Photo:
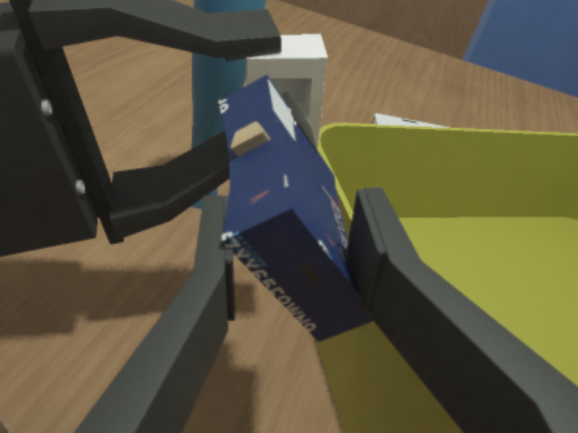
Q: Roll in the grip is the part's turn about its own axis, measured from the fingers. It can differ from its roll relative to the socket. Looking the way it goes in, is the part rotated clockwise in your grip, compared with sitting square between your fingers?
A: No
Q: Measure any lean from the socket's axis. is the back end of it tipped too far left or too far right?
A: right
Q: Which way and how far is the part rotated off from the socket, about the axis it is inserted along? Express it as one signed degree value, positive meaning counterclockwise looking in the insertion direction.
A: +31°
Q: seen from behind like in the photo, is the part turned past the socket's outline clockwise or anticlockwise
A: anticlockwise
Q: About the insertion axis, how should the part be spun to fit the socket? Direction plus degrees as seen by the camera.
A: CW 31°
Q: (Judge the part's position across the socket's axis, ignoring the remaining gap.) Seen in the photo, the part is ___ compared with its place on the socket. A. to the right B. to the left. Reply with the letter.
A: B
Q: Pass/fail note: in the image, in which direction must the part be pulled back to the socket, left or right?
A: Right
